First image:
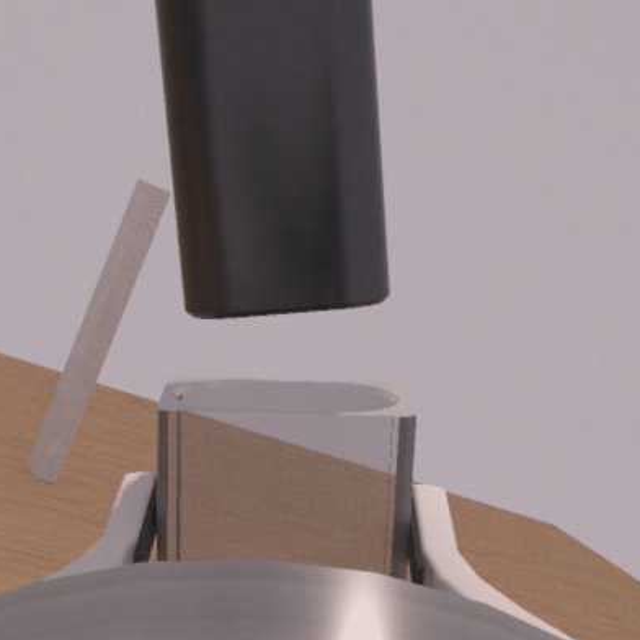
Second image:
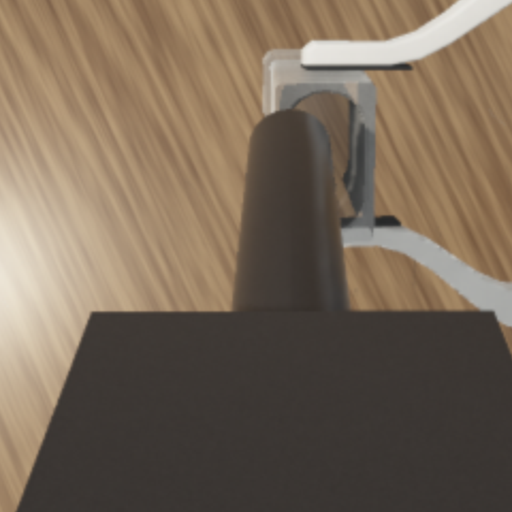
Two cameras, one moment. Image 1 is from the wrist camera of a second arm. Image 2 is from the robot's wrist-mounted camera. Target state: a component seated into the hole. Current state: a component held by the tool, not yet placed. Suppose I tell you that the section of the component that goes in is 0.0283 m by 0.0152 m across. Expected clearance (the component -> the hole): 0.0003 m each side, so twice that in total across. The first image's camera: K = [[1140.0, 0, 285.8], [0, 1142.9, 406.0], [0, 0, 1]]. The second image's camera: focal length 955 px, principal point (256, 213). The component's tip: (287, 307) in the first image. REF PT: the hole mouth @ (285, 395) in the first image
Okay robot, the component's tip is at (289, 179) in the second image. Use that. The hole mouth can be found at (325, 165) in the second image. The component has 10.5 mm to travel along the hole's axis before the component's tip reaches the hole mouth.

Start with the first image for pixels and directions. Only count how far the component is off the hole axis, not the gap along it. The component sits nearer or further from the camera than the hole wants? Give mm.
Further, 7.6 mm.
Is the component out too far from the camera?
Yes
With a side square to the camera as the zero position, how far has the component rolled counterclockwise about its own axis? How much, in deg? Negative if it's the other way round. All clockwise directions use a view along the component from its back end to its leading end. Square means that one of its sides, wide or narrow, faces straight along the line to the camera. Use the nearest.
1
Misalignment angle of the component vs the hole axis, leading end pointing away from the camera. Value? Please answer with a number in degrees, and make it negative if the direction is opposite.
-2
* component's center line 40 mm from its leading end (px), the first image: (263, 2)
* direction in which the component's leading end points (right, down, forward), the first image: [0.08, 0.98, 0.20]
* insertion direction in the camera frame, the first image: [-0.03, 0.97, 0.24]
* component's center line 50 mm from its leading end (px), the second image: (290, 312)
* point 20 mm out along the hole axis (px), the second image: (334, 193)
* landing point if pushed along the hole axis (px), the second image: (287, 165)
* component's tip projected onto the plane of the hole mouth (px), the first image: (285, 382)
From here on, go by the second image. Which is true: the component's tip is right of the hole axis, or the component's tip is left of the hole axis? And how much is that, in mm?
left, 7.3 mm
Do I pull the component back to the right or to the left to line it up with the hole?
right
